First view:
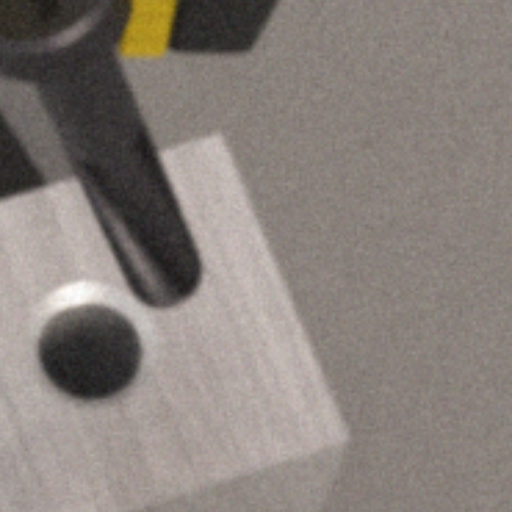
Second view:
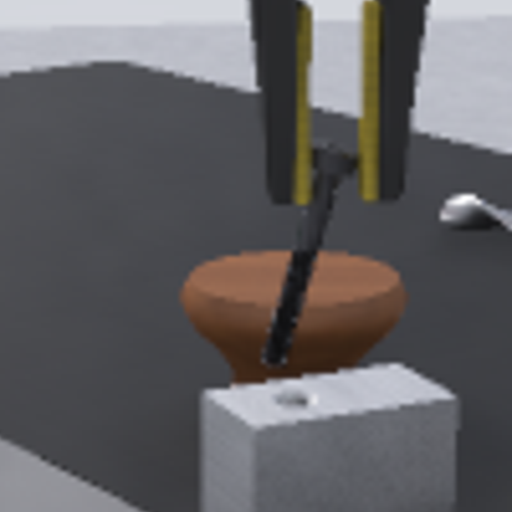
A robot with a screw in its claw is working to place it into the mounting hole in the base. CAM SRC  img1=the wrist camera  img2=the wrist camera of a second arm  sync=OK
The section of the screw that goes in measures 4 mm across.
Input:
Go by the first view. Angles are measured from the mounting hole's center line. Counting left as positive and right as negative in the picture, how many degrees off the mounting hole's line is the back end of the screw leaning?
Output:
15°
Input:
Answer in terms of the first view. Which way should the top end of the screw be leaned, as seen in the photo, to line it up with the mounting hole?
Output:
Right
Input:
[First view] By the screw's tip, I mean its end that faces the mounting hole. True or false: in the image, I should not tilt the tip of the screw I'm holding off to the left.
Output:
False
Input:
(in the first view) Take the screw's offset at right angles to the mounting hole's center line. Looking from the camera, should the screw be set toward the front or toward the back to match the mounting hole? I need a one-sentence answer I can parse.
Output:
It should be set toward the front.
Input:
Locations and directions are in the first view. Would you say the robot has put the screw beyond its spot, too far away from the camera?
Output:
Yes
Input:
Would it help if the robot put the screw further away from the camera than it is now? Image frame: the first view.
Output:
No
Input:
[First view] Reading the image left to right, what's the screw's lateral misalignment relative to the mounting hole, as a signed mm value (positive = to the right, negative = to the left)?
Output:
+3 mm
